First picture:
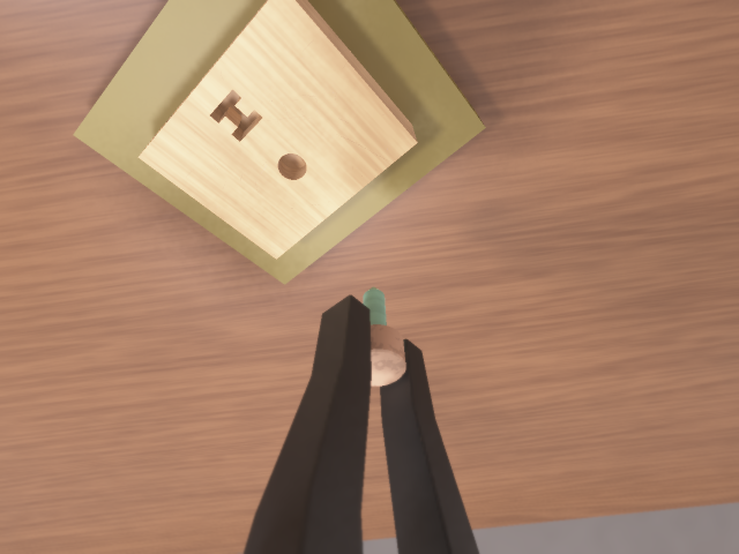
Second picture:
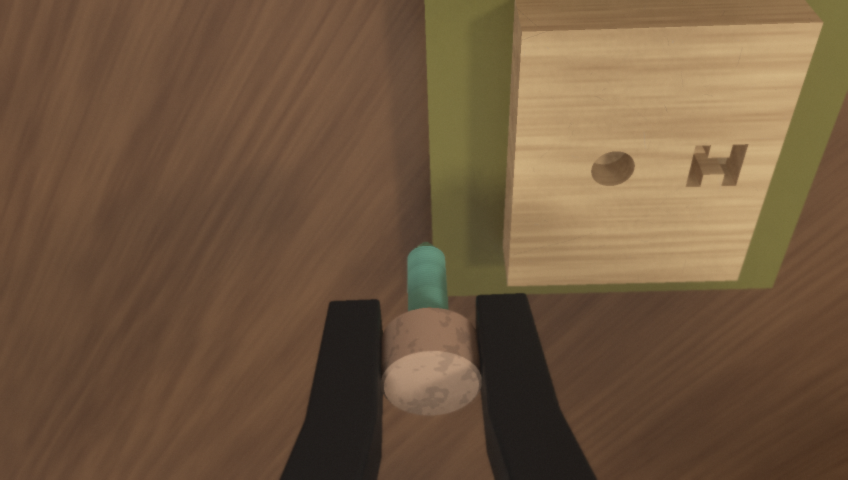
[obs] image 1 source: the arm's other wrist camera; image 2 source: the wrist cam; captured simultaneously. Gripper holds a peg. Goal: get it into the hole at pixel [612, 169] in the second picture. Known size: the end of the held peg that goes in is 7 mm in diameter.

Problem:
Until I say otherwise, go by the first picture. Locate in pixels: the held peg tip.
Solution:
(373, 288)
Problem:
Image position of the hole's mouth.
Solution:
(292, 167)
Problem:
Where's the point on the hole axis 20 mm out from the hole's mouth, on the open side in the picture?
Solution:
(286, 199)
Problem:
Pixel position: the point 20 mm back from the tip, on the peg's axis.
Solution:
(375, 333)
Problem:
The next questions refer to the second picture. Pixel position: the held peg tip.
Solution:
(425, 244)
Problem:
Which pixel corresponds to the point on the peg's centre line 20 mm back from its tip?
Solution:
(428, 322)
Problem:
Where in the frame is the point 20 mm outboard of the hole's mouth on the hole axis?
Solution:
(631, 230)
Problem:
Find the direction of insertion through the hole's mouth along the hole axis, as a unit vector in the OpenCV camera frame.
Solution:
[0.00, -0.67, 0.74]
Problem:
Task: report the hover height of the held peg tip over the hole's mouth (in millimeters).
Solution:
24.9
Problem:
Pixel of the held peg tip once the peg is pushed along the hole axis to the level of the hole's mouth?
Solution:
(424, 166)
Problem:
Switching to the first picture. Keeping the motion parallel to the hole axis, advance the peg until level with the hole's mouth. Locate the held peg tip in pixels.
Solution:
(370, 244)
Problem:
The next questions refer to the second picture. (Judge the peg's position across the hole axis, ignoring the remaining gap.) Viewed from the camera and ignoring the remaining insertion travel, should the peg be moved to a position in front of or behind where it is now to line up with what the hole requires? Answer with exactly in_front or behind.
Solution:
behind
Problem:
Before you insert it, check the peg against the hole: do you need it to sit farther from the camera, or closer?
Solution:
Farther
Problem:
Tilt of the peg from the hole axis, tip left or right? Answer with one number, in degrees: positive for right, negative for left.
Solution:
-1
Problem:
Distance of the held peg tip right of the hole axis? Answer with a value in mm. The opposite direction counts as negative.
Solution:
-39.1
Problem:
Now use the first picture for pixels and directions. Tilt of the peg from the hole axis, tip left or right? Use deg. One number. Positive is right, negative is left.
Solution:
1
